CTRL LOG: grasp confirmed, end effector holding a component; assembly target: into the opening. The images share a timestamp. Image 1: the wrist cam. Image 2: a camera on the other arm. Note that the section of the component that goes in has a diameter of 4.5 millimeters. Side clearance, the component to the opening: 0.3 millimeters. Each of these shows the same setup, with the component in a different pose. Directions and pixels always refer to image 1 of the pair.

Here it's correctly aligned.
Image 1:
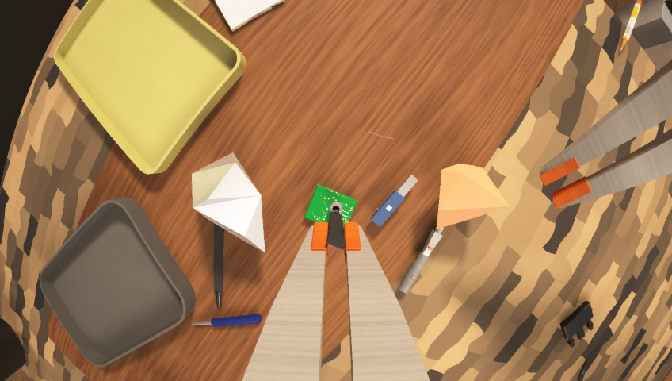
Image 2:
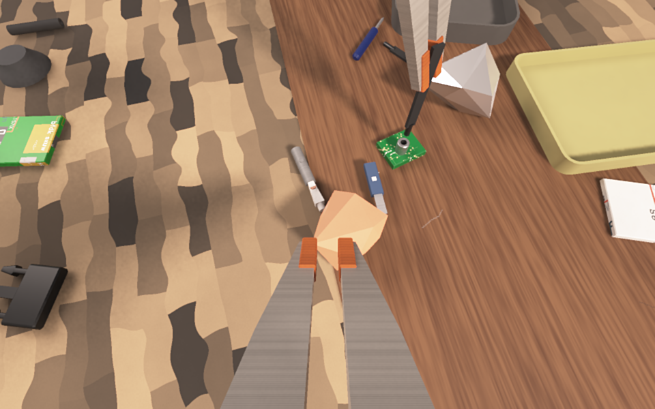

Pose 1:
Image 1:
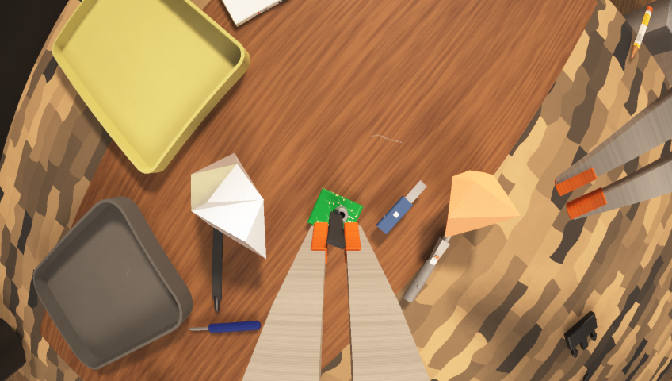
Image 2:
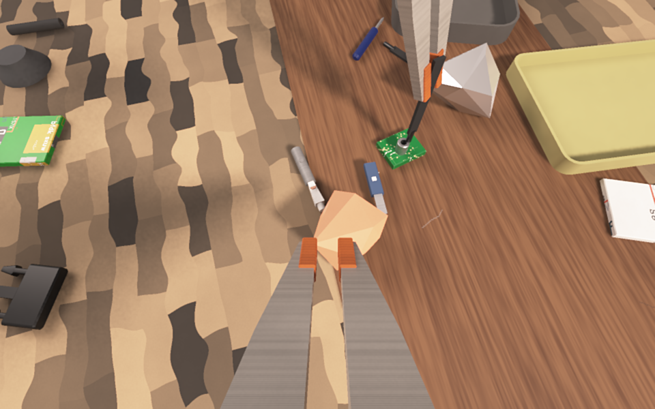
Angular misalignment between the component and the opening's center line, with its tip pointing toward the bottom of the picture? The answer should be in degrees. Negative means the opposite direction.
0.0
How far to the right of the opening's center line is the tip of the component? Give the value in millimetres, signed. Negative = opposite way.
-3.4
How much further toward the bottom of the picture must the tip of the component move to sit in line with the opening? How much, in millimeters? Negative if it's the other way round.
+2.1
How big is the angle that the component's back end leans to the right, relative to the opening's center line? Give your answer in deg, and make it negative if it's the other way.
0.0
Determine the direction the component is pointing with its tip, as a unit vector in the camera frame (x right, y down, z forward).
[0.00, -0.10, 1.00]

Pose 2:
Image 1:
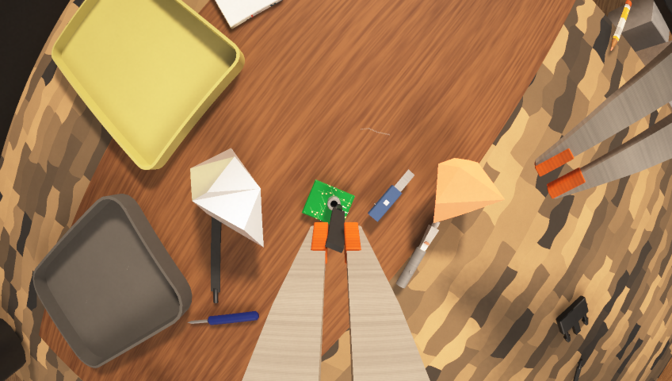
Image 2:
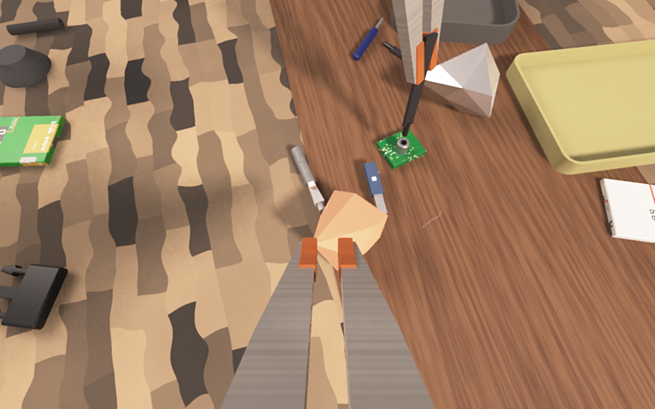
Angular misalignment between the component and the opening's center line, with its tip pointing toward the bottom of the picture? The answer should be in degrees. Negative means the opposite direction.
-4.4
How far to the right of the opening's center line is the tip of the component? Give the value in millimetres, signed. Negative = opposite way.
+2.8
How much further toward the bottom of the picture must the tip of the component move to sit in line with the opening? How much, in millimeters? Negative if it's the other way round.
-0.5
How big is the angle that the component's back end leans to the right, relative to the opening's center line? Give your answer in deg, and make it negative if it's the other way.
-3.5
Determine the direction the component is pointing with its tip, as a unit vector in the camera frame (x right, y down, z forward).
[0.03, -0.16, 0.99]

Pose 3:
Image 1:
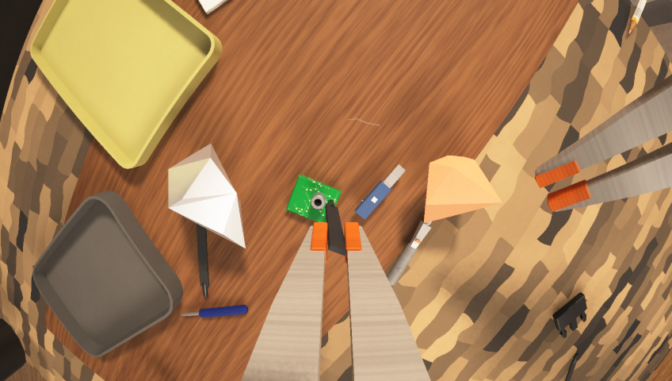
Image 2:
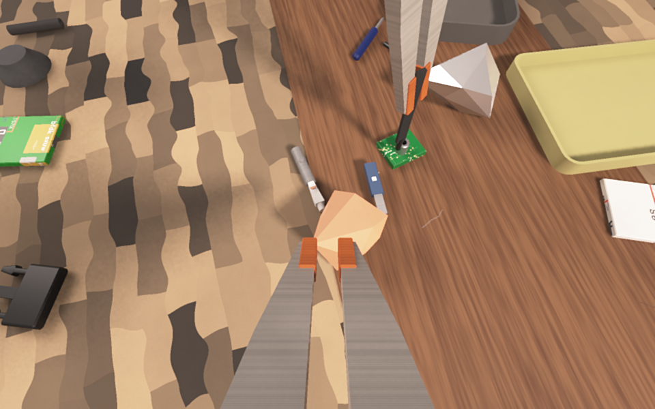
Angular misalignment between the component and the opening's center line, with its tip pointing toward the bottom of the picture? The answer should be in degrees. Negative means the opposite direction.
-0.6
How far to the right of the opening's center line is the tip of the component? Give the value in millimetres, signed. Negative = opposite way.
+8.4
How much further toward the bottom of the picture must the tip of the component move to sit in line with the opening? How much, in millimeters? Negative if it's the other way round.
+0.1
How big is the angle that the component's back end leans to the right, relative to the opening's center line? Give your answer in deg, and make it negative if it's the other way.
+3.0
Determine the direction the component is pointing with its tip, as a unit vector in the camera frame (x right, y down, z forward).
[-0.05, -0.22, 0.97]
